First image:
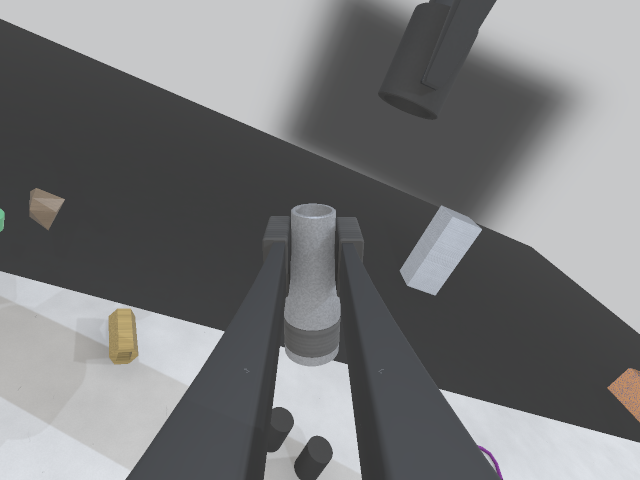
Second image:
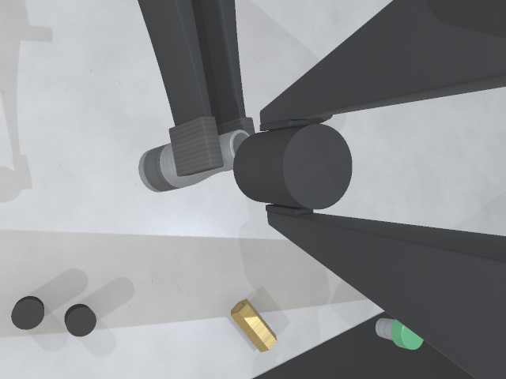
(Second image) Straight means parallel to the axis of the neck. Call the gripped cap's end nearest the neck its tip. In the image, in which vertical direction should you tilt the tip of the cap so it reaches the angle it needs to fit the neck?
Down
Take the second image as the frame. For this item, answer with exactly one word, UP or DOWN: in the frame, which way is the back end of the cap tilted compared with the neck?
DOWN
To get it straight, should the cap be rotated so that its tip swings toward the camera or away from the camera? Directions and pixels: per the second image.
Toward the camera
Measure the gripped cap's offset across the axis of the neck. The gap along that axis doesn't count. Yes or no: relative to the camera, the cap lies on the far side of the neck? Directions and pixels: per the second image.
No
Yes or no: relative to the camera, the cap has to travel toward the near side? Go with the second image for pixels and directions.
No
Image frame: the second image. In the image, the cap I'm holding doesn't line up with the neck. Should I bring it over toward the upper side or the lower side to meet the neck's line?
upper
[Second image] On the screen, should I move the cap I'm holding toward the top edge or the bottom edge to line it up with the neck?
top
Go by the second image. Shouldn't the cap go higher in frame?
Yes
